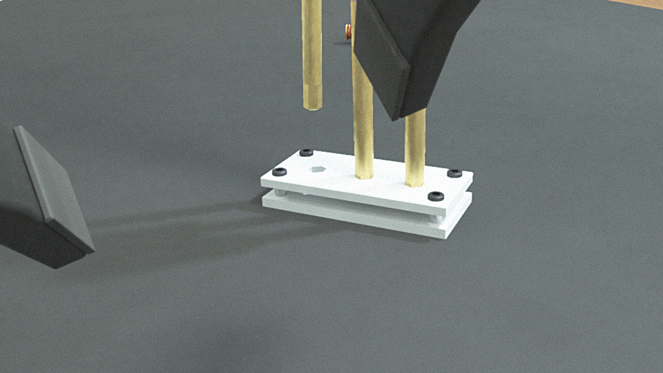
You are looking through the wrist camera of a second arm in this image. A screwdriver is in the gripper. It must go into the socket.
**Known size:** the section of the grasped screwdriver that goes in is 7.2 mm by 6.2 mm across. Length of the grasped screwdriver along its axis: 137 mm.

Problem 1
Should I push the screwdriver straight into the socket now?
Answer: Not yet. Swing the screwdriver's back end 2 degrees to the left, pivoting on its lower end. Move the screwdriver 0.6 mm to the right and 2.9 mm toward the viewer. Then push it straight in.

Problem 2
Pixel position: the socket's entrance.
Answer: x=317, y=169

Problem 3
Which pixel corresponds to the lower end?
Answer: x=312, y=107

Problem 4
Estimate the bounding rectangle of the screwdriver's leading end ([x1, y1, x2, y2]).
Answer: [305, 105, 320, 110]

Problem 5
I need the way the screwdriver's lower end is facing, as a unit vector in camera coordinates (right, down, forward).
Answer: [0.00, 0.92, 0.39]

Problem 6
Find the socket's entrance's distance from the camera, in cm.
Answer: 27.6 cm

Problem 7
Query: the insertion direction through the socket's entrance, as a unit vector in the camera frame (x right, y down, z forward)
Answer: [0.04, 0.92, 0.39]

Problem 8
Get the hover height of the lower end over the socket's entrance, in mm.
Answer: 24.4 mm

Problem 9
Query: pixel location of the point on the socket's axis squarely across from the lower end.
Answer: x=314, y=110

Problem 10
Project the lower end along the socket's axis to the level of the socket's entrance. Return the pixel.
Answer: x=315, y=166
